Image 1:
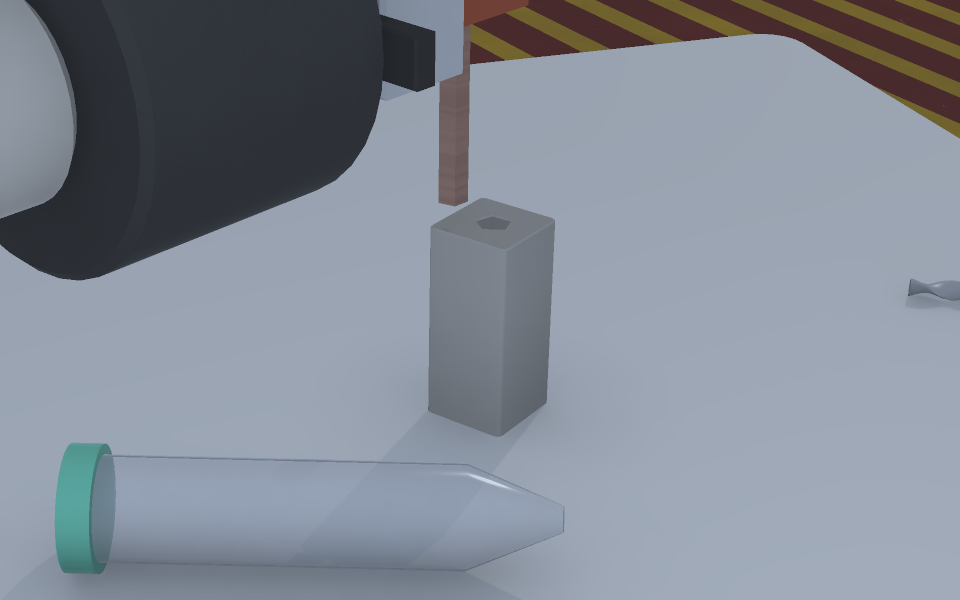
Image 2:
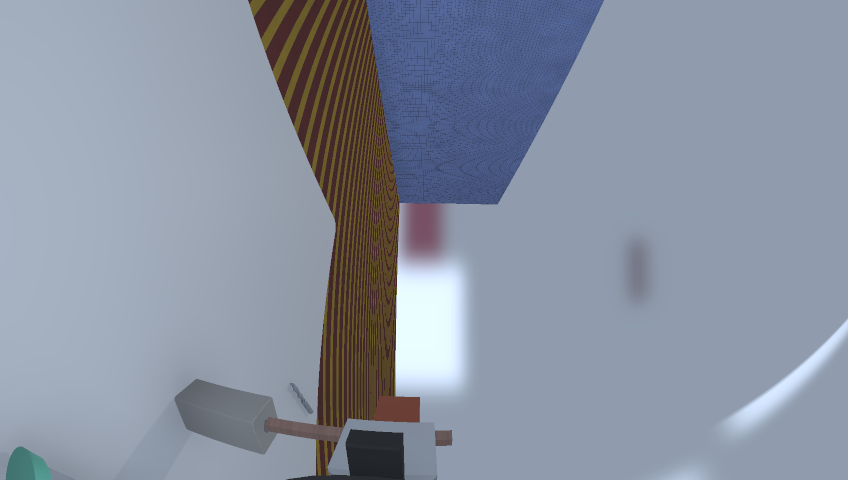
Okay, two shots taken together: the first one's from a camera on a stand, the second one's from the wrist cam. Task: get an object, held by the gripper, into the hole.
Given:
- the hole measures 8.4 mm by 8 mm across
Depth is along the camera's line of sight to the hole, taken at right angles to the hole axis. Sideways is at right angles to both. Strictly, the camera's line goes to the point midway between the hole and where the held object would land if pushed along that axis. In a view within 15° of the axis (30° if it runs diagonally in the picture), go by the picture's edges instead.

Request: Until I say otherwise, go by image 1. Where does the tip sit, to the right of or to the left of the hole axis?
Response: left
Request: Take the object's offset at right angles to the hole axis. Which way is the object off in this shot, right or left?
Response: It's off to the left.
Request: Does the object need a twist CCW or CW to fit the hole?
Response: It needs a 28° twist CCW.
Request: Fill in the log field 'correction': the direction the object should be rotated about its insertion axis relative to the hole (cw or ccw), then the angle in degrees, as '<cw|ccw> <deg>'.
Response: ccw 28
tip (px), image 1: (452, 200)
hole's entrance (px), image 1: (493, 222)
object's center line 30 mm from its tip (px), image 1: (453, 82)
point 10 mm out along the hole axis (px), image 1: (494, 184)
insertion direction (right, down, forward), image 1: [-0.02, 0.89, 0.45]
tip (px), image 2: (269, 423)
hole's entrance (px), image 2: (267, 425)
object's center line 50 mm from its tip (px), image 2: (375, 436)
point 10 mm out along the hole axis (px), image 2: (285, 429)
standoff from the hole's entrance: 5.9 mm
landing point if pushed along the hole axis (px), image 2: (258, 421)
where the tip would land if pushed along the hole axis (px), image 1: (452, 222)
